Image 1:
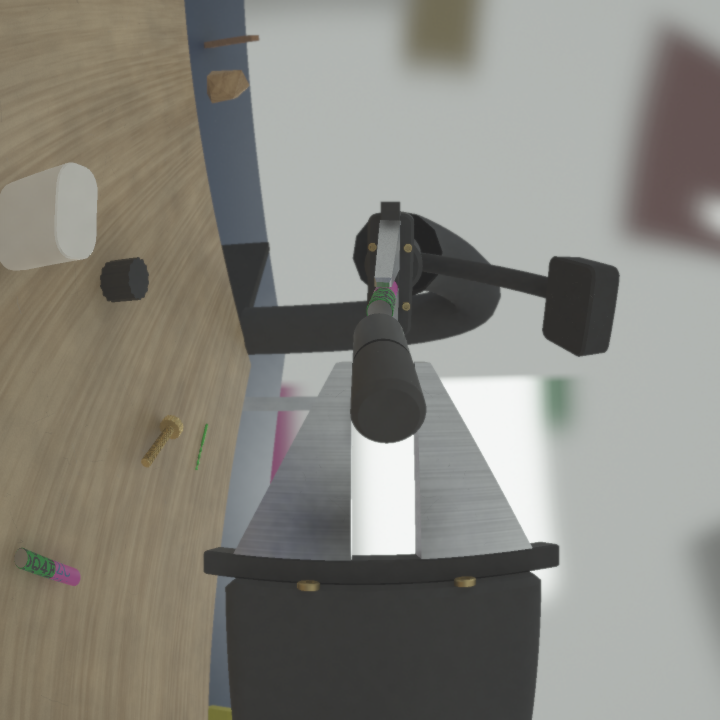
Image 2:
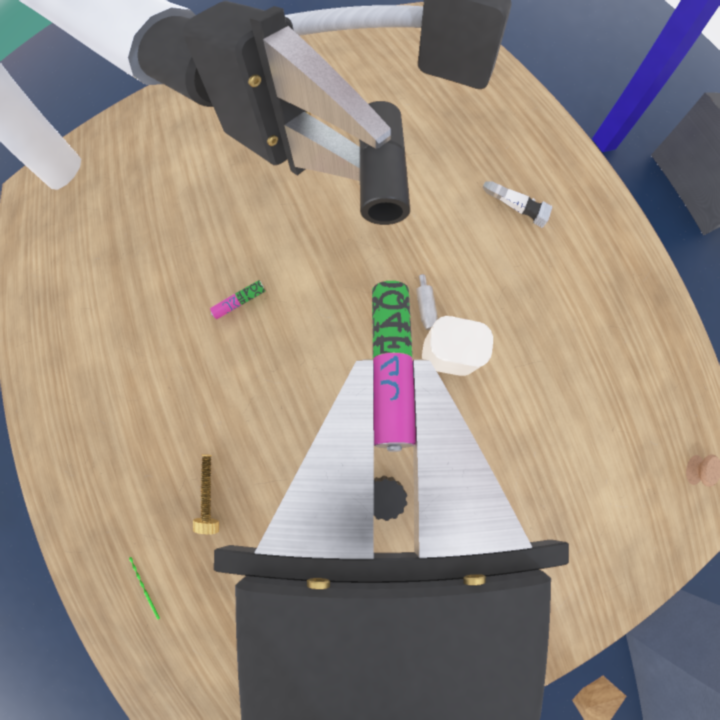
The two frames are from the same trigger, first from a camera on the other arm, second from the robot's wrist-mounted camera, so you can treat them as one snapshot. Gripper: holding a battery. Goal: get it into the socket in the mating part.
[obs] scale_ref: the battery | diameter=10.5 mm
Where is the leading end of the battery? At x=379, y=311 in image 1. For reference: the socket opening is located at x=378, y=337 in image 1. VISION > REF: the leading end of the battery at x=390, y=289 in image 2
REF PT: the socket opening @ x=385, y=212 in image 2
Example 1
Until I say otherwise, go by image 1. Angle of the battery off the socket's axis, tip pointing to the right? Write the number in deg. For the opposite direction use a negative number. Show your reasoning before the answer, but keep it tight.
Tip at x=379, y=311
30 mm back along its center line: x=385, y=294
If it were straight, that would be at x=376, y=293
The difference has a component of 8.3 px to the right
At about 2.19 px/mm, that's 8.3 / 2.19 = 3.8 mm
Its back end leans asin(3.8 / 30) = 7° that way, so its tip points to the left
So: -7
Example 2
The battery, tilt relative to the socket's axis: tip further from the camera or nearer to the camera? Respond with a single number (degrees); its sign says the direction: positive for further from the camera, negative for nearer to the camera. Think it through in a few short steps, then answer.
Tip at x=379, y=311
30 mm back along its center line: x=385, y=294
If it were straight, that would be at x=376, y=293
The difference has a component of 2.0 px further from the camera
At about 2.12 px/mm, that's 2.0 / 2.12 = 0.9 mm
Its back end leans asin(0.9 / 30) = 2° that way, so its tip points nearer to the camera
So: -2
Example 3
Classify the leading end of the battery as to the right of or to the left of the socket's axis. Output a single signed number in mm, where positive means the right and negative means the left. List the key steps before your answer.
Tip at x=379, y=311, socket at x=378, y=337
Gap along the axis ≈ 27.6 mm
Pushed straight in, it lands at x=383, y=335
Its miss has a component of 5.3 px to the right
Scale that way ≈ 3.15 px/mm
Offset = 5.3 / 3.15 = 1.7 mm
So: +1.7
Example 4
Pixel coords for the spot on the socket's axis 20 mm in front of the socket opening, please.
x=376, y=318
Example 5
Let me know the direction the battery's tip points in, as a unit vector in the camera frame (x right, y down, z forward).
[-0.13, 0.38, -0.92]
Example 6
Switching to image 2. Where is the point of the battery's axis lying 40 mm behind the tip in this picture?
x=394, y=430
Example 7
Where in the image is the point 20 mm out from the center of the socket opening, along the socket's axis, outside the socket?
x=387, y=267
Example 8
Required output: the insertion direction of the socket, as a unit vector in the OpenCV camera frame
[-0.01, -0.97, 0.22]
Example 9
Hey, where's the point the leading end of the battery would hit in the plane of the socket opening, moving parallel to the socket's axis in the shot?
x=386, y=209
